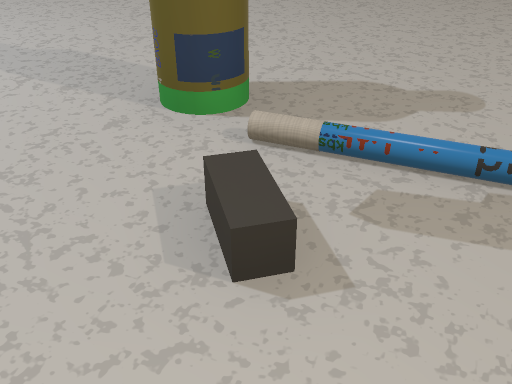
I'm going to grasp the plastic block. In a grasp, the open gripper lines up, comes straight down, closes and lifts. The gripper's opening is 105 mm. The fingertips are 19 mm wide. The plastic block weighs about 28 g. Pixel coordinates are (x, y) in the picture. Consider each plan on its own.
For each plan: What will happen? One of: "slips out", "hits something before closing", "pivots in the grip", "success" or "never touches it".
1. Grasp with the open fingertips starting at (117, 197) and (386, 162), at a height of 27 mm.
never touches it
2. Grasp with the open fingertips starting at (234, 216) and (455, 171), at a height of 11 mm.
hits something before closing
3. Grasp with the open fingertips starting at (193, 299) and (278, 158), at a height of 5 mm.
success
